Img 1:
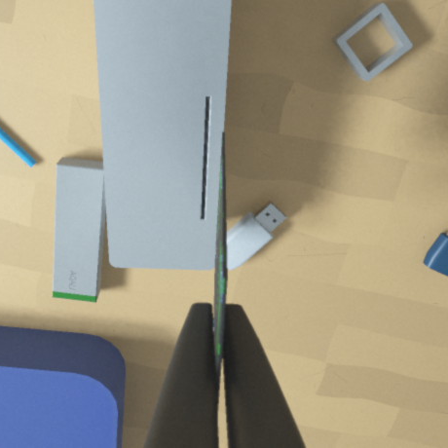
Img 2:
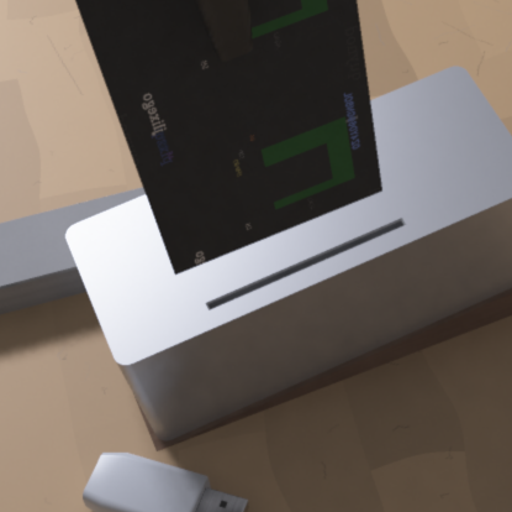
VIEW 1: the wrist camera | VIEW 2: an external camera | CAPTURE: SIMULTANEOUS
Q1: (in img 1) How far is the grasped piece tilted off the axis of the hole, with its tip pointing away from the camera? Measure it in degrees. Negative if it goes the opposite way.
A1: +2.1
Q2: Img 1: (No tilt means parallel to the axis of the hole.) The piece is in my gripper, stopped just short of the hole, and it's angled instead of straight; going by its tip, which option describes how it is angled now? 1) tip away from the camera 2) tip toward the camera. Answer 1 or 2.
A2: 1
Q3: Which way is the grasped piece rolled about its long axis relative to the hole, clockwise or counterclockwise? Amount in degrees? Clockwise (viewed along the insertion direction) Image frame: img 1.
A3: 0.0°
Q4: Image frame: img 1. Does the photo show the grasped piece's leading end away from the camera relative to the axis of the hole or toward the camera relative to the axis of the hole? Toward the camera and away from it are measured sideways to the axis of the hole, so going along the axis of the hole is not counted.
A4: away
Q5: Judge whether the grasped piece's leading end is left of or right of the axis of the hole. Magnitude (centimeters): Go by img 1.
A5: 0.4 cm right
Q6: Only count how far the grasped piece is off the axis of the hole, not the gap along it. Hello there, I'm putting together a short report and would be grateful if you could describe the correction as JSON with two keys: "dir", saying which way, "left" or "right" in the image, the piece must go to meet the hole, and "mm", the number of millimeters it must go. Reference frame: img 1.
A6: {"dir": "left", "mm": 4}
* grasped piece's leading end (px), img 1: (219, 201)
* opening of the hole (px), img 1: (205, 162)
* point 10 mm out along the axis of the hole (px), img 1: (205, 172)
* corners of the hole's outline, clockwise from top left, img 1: (205, 98), (210, 98), (204, 218), (200, 218)
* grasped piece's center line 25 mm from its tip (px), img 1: (219, 235)
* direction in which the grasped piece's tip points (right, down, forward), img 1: [0.09, -0.41, 0.91]
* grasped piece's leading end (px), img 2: (279, 231)
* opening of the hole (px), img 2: (306, 263)
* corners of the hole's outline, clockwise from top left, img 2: (209, 302), (399, 220), (401, 225), (212, 307)
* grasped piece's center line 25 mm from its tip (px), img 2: (262, 161)
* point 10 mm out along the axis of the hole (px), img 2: (300, 241)
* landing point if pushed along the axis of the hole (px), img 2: (295, 286)
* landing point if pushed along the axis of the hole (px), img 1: (216, 174)
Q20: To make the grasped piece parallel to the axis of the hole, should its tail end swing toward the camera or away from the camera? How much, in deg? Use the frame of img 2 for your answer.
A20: 3.1° toward
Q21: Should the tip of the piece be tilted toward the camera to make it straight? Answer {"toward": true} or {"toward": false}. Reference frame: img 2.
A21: {"toward": false}
